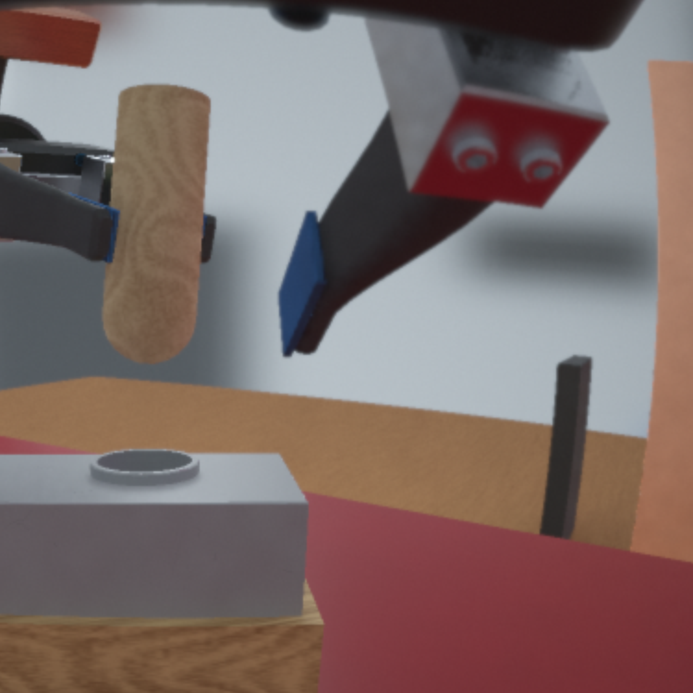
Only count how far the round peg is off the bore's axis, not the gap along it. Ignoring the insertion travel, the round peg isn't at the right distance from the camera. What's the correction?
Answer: Bring it closer to the camera.
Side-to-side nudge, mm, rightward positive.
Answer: -1 mm
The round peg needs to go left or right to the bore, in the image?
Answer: Left
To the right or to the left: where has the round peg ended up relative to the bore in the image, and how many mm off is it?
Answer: To the right, 1 mm
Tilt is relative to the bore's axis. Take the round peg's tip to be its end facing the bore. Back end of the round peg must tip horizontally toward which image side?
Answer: Left
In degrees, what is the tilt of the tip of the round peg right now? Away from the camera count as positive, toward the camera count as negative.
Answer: -2°
